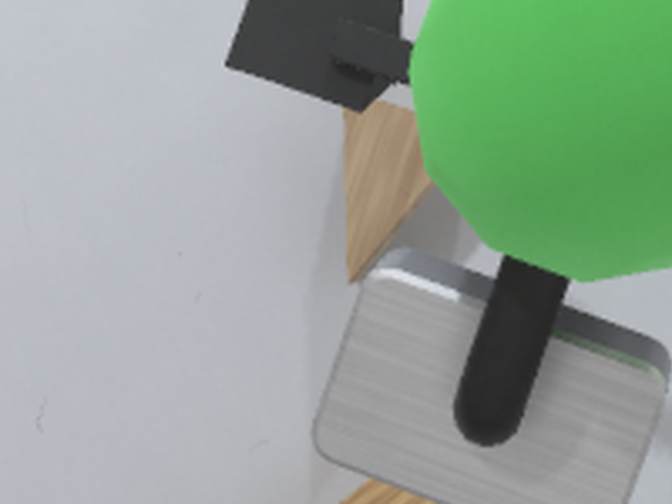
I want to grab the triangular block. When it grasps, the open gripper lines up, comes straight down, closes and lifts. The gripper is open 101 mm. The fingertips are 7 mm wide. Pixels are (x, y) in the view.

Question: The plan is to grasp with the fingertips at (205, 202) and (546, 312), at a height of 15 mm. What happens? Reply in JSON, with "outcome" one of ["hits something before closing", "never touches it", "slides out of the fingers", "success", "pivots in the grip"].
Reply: {"outcome": "success"}
